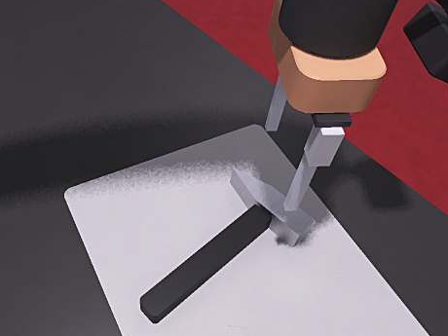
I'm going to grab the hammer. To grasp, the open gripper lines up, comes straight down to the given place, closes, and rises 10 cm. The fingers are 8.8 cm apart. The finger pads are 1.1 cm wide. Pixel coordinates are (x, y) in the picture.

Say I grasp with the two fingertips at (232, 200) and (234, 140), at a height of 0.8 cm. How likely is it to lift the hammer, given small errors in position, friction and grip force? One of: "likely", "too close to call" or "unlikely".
unlikely
